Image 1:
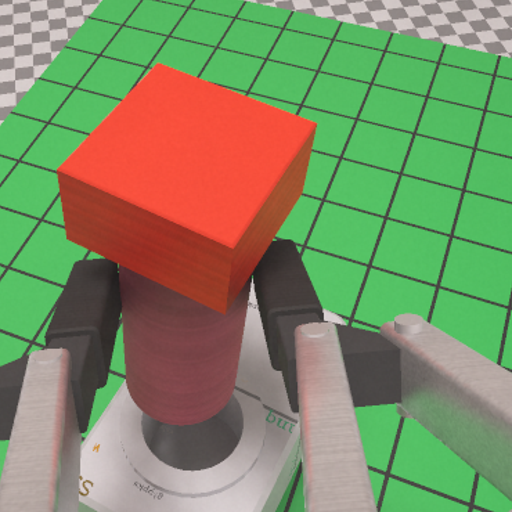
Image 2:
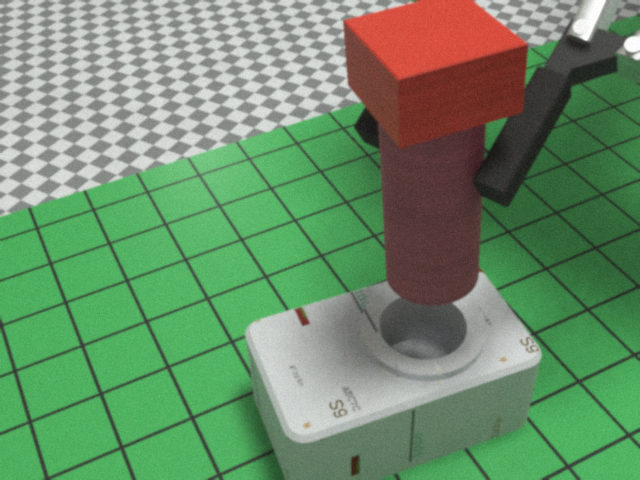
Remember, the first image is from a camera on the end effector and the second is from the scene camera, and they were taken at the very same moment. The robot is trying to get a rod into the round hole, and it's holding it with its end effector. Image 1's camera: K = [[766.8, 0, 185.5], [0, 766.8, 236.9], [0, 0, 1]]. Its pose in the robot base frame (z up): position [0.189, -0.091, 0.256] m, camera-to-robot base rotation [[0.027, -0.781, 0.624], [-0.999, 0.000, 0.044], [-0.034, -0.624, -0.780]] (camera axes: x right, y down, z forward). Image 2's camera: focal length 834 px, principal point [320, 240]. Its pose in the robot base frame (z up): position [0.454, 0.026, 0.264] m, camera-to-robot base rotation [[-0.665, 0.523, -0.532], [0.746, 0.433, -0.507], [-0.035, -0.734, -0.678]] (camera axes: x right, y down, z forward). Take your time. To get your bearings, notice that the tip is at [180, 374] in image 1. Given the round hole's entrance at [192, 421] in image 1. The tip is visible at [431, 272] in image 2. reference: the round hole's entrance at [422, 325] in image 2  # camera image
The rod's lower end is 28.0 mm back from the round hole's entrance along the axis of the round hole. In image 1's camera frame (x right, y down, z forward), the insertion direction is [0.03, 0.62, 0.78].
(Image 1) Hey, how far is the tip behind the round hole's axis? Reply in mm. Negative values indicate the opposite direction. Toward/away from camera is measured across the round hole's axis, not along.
0.8
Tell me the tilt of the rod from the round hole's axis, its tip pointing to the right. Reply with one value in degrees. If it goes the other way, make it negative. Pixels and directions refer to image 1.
-3.6
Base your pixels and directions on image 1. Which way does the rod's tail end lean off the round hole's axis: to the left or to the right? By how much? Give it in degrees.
3.6° right
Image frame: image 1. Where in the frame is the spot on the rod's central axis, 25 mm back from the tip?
[183, 324]
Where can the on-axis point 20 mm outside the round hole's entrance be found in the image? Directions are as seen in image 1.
[190, 389]
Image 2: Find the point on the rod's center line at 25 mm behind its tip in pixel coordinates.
[431, 213]
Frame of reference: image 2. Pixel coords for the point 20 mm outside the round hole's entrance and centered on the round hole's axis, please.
[425, 285]
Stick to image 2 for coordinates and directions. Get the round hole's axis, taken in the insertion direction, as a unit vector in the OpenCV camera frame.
[0.03, 0.73, 0.68]
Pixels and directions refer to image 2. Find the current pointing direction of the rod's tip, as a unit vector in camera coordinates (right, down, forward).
[0.09, 0.75, 0.65]
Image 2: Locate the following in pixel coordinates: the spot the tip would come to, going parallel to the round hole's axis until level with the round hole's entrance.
[427, 329]
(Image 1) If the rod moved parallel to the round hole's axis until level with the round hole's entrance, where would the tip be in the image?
[184, 419]
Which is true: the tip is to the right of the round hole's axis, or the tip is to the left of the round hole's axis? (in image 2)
right
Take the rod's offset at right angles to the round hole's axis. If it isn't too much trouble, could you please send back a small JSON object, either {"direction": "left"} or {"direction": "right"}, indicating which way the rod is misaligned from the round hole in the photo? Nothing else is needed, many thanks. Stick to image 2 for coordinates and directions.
{"direction": "right"}
